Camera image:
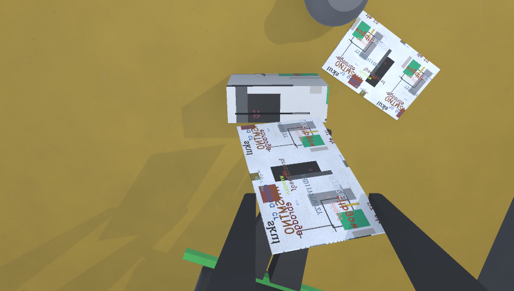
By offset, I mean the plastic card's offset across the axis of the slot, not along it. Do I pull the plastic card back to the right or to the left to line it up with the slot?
left
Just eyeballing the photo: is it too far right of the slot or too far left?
It's too far right.
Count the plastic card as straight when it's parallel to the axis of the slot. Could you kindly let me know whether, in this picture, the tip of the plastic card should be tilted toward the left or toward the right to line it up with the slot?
The tip should be tilted toward the right.
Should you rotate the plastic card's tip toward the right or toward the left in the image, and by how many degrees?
Toward the right, 9°
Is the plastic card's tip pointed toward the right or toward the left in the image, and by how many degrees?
Toward the left, 9°
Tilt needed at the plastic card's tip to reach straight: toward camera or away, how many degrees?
Away, 22°
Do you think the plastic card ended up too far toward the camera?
Yes
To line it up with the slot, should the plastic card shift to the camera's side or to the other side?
the other side
